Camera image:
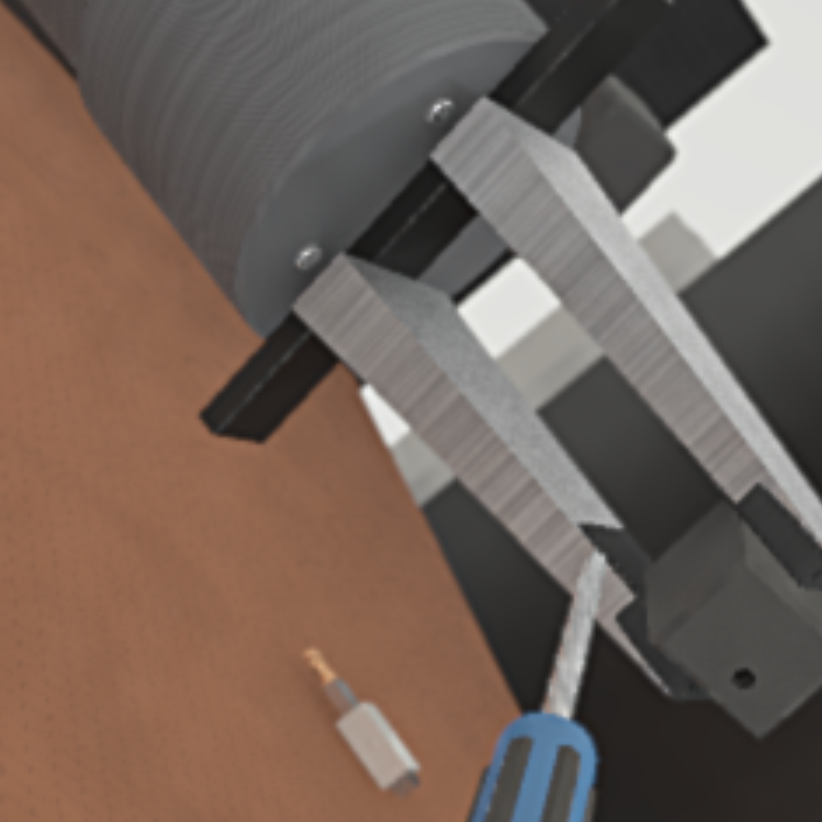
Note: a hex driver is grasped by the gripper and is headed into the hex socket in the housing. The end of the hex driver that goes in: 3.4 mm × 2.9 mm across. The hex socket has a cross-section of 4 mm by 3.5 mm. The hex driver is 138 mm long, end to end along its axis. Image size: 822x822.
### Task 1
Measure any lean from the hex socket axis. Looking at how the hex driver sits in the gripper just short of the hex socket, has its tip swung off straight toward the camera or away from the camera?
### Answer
Its tip has swung 4.0° away from the camera.
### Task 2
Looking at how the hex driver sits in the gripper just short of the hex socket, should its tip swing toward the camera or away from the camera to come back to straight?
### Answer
Its tip should swing 4.0° toward the camera.
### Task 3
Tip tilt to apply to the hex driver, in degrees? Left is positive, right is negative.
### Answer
+4.9°
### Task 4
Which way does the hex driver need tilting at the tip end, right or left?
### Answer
Left
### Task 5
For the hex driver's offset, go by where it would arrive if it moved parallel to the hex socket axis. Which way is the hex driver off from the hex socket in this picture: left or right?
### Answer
left
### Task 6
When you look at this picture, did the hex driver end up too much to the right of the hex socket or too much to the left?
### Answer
left
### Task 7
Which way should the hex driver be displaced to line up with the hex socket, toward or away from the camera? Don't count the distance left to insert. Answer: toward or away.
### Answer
away
